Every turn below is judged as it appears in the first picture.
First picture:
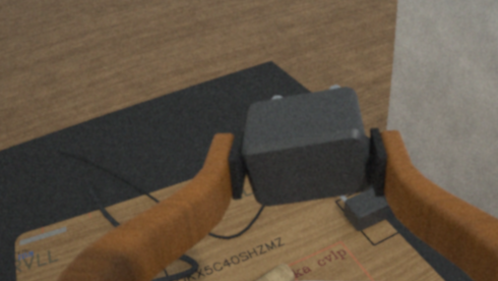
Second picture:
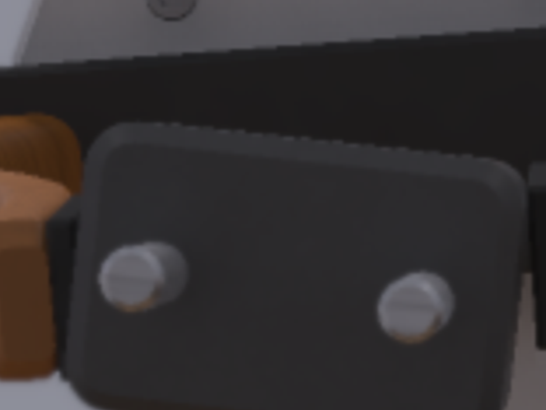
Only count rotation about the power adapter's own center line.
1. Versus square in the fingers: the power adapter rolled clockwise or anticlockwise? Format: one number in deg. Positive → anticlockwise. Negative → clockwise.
10
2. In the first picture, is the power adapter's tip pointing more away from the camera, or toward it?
Away
